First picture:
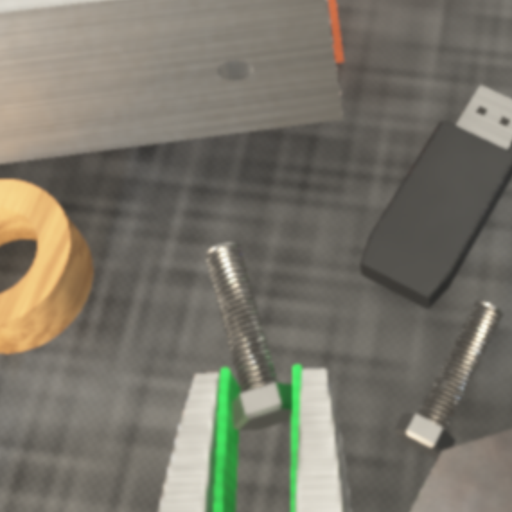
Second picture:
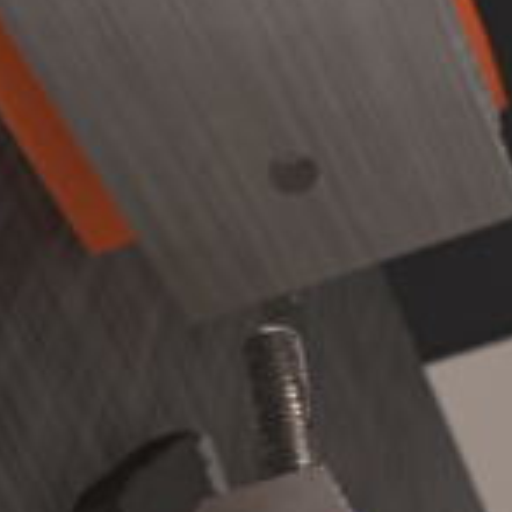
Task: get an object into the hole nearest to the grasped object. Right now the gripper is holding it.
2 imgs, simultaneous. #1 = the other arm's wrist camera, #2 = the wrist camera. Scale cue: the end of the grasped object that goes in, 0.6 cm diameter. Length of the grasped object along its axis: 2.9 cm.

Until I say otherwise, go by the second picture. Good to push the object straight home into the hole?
Not yet. Swing the object's tail end 2° to the left and 10° nearer to the camera, pivoting on its tip. Shift the object 3.8 mm to the right and 3.5 mm further from the camera. Then slide it straight in.
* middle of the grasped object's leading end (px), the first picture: (222, 250)
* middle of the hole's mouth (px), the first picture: (235, 70)
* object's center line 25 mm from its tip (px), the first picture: (261, 394)
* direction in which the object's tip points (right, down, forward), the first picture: [-0.32, -0.86, 0.41]
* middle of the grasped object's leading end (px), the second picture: (272, 343)
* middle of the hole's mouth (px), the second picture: (292, 173)
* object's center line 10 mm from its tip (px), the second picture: (282, 427)
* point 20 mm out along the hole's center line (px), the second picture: (303, 283)
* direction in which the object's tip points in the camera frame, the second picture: [-0.04, -0.70, 0.71]
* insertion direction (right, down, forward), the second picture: [0.02, -0.57, 0.82]
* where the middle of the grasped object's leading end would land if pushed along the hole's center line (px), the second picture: (259, 152)
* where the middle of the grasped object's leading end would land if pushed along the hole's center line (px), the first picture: (211, 81)
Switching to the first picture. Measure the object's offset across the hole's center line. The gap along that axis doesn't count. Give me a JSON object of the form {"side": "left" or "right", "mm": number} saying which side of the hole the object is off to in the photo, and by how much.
{"side": "left", "mm": 4.2}
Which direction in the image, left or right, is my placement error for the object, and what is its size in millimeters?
Left, 4.2 mm
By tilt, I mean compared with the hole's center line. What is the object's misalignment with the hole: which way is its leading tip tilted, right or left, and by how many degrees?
Left, 10 degrees
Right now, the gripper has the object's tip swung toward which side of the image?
Left
